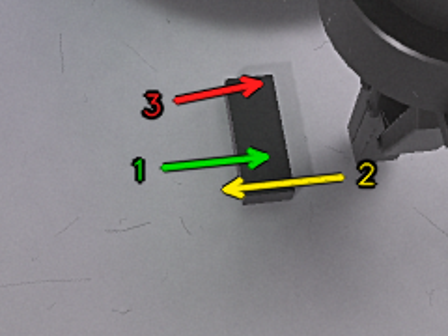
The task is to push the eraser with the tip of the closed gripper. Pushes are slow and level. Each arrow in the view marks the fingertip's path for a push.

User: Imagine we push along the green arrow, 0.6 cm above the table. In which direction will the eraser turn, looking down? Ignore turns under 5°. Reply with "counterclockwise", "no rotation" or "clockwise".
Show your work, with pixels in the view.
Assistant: The push goes from (164, 167) to (265, 156).
In the view, it goes mostly right.
The center of mass is at (257, 138).
The push's line passes below the center of mass.
Pushing right, below the center of mass, turns it counterclockwise.
Answer: counterclockwise
